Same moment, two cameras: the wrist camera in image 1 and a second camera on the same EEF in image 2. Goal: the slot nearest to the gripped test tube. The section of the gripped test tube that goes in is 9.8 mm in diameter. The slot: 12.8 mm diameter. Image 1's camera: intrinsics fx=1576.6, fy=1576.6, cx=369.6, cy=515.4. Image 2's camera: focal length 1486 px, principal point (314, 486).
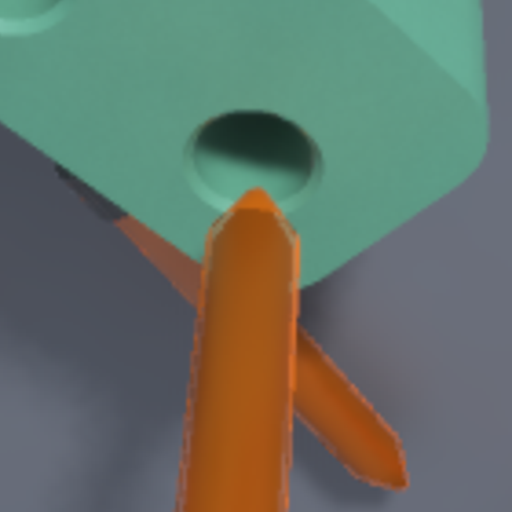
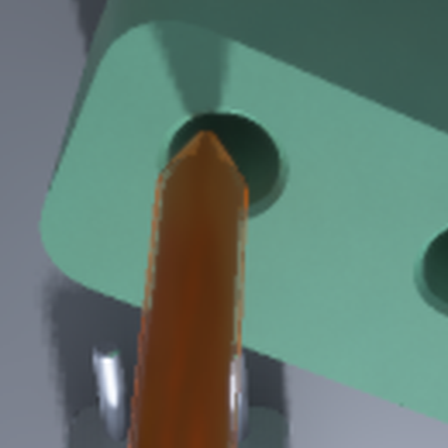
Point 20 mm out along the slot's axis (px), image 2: (207, 273)
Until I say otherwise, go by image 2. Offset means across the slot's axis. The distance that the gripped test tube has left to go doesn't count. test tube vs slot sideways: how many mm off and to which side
2.3 mm, left
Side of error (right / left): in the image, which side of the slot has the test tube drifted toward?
Left
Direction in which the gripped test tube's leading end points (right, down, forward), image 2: [0.00, -0.77, 0.63]
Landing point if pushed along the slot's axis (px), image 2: (206, 138)
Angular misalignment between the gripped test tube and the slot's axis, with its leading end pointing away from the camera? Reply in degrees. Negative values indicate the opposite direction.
-5.8
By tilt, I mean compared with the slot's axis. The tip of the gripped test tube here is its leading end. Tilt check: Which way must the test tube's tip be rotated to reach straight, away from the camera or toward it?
The tip must be rotated 5.8° away from the camera.
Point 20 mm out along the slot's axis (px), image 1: (242, 303)
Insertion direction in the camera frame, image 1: [0.01, -0.80, 0.60]
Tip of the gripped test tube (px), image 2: (205, 139)
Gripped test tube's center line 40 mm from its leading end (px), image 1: (235, 459)
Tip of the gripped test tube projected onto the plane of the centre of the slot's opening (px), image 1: (257, 195)
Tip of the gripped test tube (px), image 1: (257, 196)
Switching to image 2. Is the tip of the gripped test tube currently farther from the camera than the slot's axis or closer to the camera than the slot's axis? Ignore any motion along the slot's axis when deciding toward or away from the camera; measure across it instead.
Closer
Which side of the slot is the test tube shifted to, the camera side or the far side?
The camera side, 3.3 mm.
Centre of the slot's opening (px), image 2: (223, 167)
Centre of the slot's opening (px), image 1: (253, 165)
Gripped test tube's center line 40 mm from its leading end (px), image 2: (185, 407)
